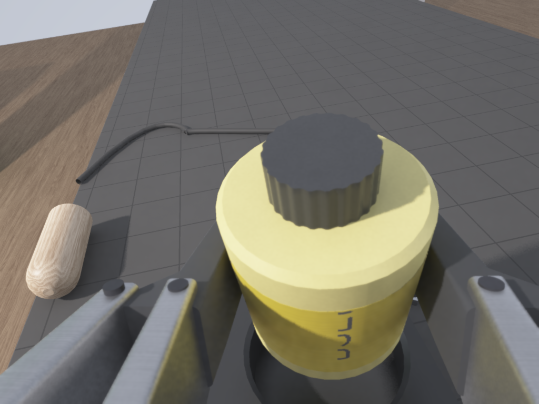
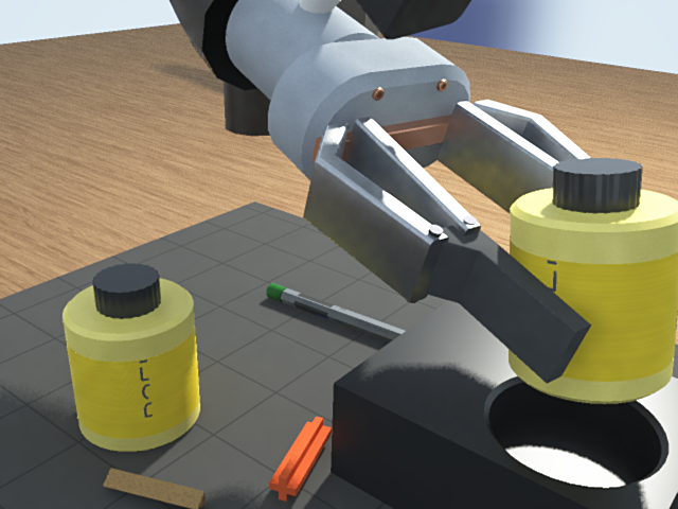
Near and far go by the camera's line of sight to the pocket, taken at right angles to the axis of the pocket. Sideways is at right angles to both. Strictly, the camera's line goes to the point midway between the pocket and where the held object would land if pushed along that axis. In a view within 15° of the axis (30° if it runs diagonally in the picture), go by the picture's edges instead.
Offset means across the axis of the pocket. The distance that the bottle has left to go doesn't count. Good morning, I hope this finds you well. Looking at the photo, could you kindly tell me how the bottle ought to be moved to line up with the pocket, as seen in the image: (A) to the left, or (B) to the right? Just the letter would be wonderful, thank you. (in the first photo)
A
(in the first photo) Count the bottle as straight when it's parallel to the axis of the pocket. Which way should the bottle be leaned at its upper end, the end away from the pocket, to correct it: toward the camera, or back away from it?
Back away from it
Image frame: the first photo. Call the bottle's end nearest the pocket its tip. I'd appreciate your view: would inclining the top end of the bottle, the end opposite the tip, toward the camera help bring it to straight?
No
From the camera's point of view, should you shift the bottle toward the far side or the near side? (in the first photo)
The near side
